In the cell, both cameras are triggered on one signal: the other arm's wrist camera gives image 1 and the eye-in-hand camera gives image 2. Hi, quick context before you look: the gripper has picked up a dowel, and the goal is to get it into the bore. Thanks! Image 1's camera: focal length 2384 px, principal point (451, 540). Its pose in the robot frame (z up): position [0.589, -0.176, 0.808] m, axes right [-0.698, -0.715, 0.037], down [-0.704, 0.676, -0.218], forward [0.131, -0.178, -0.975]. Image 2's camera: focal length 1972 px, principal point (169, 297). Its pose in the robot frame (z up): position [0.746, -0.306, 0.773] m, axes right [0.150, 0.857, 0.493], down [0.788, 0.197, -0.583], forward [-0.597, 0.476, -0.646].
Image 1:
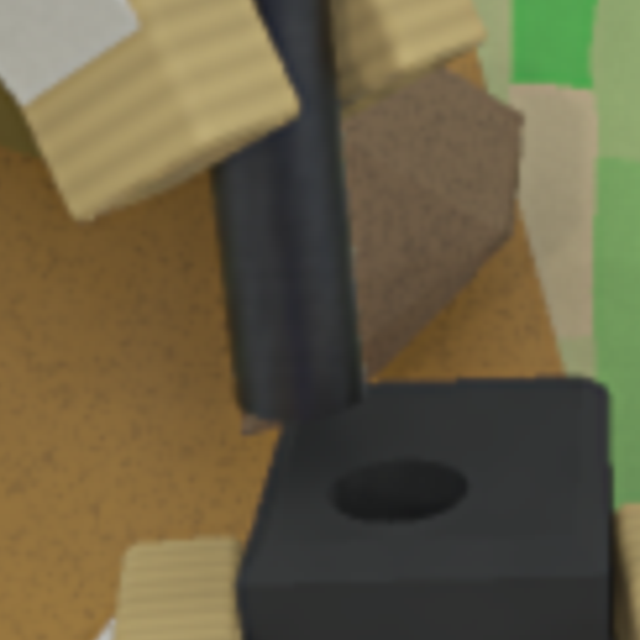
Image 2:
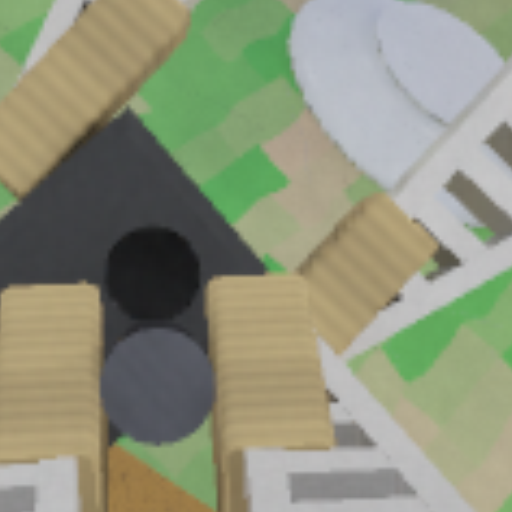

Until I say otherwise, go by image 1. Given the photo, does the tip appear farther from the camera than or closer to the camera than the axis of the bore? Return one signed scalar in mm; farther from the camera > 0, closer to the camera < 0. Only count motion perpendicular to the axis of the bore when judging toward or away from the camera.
7

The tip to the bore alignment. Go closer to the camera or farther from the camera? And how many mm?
7 mm closer

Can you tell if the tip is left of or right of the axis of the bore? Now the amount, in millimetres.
7 mm left
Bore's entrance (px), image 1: (398, 490)
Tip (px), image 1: (300, 394)
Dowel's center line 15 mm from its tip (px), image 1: (280, 205)
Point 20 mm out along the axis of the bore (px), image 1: (376, 234)
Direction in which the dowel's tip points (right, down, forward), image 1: [0.06, 0.88, 0.47]
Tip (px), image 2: (156, 366)
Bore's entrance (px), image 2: (152, 274)
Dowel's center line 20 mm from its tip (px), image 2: (157, 375)
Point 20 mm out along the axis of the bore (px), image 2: (152, 274)
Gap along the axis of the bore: 5 mm
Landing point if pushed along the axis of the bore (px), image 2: (156, 364)
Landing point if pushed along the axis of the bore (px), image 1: (306, 458)

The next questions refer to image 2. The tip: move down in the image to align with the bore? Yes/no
No
